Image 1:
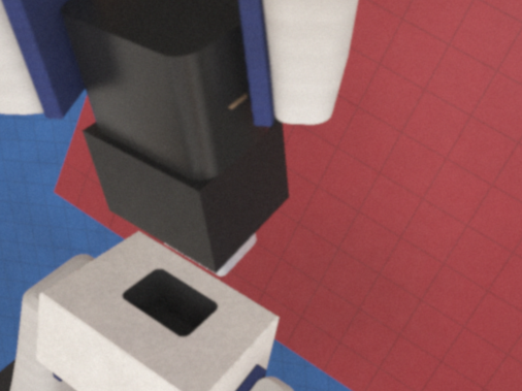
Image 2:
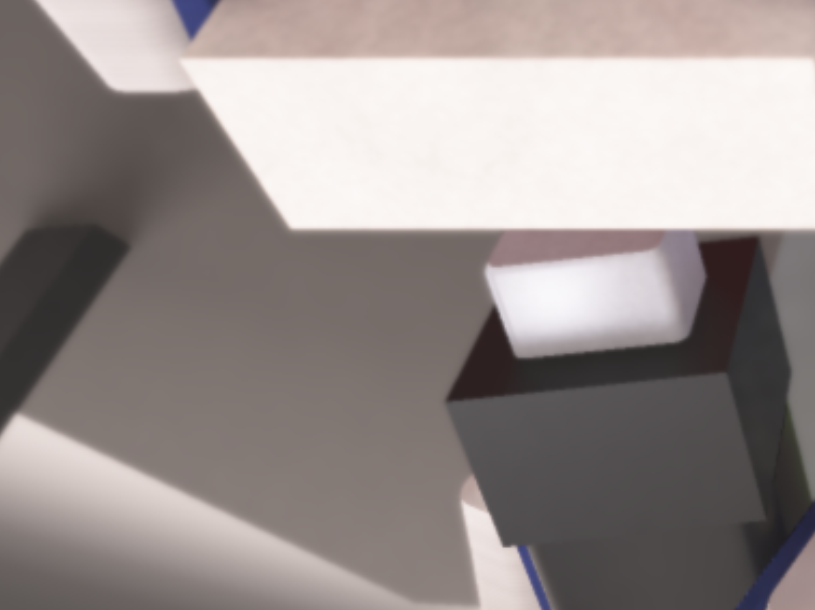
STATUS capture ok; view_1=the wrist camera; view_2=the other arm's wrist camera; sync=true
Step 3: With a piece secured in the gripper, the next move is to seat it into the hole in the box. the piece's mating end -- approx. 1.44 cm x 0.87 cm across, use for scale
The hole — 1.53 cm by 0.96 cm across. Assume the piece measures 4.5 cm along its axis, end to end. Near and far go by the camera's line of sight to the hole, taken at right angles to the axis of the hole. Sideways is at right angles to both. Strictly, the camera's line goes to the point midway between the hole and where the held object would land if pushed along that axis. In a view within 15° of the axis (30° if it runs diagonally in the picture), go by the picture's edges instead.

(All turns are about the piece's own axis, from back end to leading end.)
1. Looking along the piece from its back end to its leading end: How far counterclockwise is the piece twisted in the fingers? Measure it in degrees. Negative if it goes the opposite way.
-29

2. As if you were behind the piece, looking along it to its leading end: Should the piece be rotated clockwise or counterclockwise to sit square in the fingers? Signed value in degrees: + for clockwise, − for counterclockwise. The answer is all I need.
-29

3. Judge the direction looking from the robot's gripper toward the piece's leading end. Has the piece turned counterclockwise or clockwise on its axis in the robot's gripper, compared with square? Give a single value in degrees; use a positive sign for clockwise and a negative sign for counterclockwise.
29

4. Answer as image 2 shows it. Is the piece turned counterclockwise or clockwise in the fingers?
counterclockwise

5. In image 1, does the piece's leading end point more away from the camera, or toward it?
away
